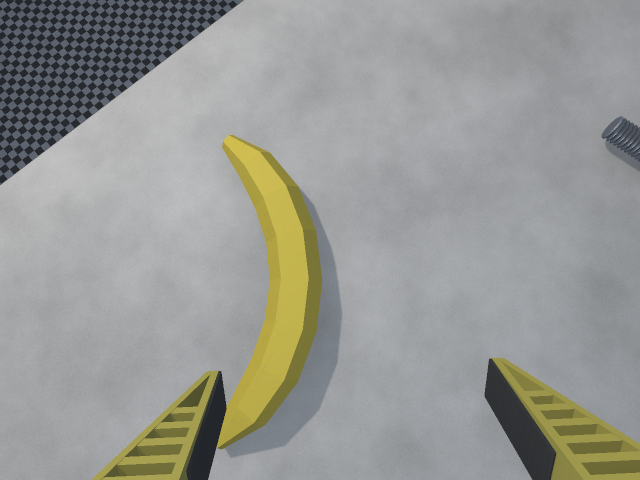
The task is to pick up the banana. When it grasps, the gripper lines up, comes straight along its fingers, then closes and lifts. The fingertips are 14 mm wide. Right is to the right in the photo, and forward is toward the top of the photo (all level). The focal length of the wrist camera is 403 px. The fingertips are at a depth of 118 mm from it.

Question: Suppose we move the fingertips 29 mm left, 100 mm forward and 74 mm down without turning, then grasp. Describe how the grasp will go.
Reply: The fingers miss it, and close on air.
